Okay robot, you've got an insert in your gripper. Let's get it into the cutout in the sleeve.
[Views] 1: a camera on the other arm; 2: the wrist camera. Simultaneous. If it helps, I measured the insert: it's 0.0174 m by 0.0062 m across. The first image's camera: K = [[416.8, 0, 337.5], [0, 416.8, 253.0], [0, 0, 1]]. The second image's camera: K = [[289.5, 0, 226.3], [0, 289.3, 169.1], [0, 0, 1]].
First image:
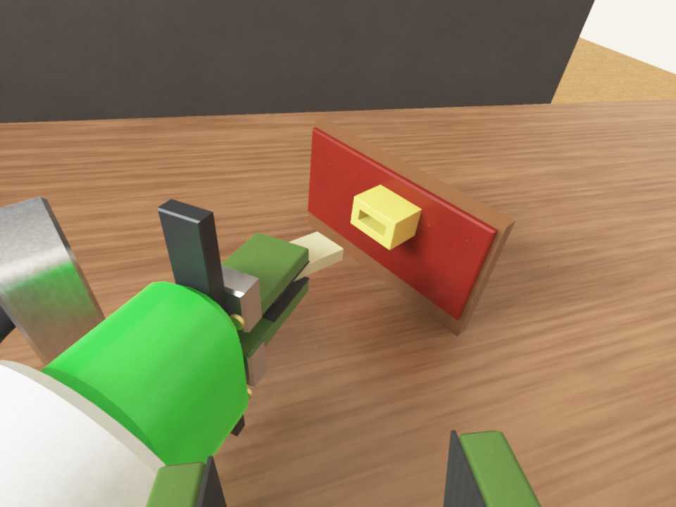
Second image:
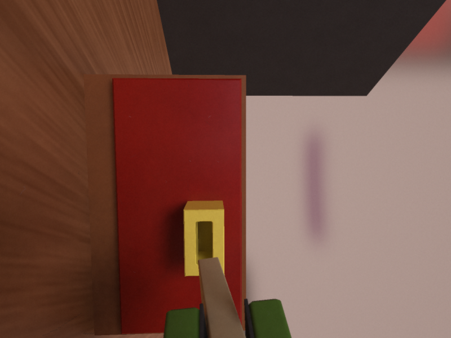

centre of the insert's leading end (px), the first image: (329, 245)
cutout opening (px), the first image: (371, 223)
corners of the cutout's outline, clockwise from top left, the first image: (359, 209), (385, 226), (383, 237), (357, 220)
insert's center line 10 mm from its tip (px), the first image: (312, 252)
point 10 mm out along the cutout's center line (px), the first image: (357, 230)
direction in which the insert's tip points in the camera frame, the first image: [0.71, -0.30, 0.63]
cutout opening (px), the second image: (204, 243)
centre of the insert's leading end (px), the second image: (210, 286)
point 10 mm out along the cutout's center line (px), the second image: (203, 252)
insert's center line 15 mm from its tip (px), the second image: (216, 314)
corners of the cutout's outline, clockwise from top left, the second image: (195, 221), (212, 221), (212, 264), (196, 264)
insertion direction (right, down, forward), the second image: [-0.05, -0.08, 1.00]
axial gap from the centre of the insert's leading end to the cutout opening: 31.3 mm
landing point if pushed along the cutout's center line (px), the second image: (211, 249)
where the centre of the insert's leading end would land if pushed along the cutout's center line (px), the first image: (376, 221)
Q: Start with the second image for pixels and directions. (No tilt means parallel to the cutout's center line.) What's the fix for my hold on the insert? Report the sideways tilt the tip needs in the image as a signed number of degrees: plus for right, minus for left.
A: 6°
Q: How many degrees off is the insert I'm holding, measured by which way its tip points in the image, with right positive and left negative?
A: -6°
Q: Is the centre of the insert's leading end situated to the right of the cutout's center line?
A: yes
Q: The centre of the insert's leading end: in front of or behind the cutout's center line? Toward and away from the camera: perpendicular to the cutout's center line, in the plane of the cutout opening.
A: behind
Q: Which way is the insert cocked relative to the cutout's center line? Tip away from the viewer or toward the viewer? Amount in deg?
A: 0°
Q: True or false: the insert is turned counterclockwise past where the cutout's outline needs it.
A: True
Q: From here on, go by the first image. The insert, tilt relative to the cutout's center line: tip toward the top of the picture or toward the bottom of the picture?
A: down
